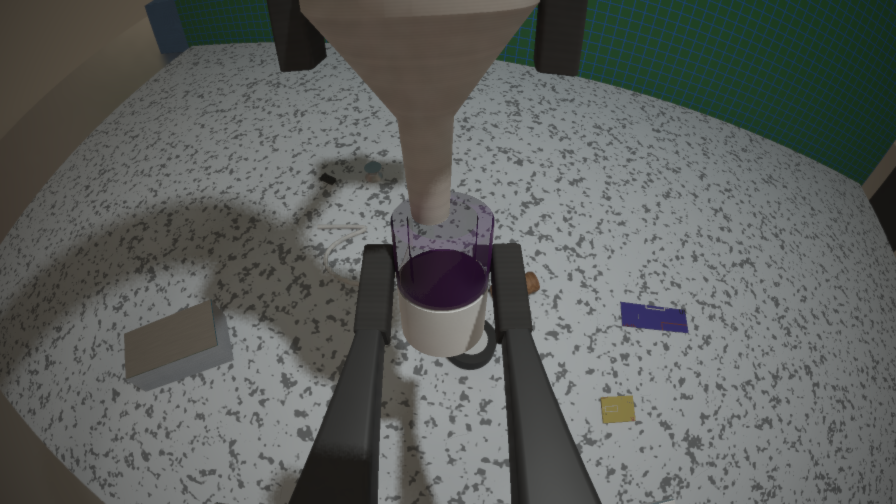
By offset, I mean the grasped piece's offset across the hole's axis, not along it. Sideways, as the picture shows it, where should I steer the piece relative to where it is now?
Further right
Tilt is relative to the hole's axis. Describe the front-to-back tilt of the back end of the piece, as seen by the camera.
Leaning toward the camera
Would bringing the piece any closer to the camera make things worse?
No
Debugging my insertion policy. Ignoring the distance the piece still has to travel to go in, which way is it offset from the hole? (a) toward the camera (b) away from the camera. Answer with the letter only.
b
